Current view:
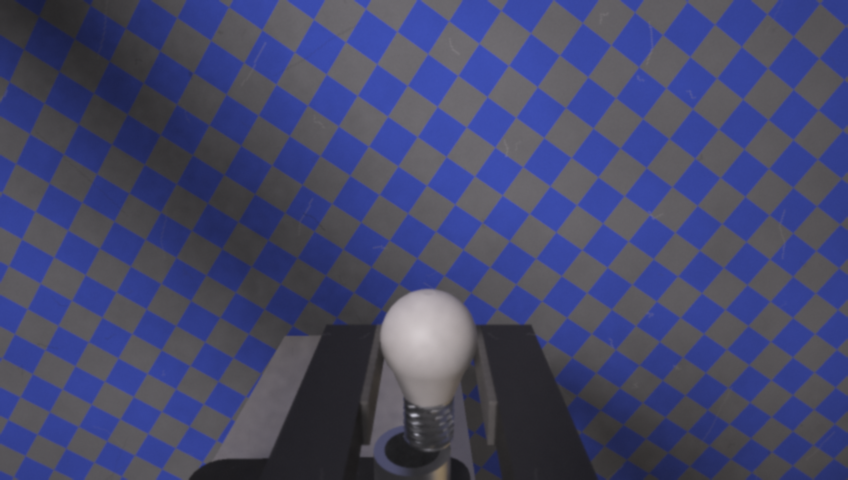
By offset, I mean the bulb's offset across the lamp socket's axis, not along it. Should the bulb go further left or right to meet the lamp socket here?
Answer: left
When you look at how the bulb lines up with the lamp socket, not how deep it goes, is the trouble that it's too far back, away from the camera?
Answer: Yes
